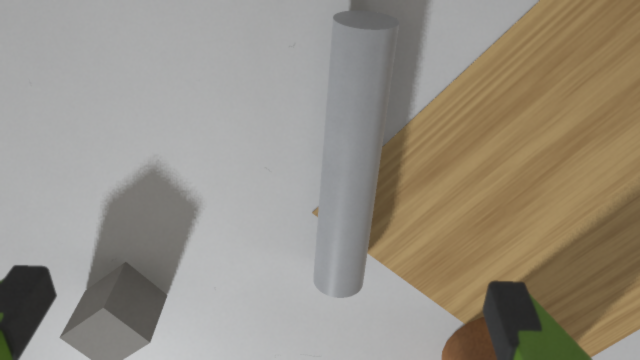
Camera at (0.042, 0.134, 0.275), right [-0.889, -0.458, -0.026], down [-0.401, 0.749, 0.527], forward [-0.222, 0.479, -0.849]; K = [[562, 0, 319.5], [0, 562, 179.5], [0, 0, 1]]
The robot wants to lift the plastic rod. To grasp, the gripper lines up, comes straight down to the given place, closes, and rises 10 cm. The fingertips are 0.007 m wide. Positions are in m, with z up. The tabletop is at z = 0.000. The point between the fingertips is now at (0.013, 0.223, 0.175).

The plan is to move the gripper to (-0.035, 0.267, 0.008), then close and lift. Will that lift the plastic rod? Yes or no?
Yes
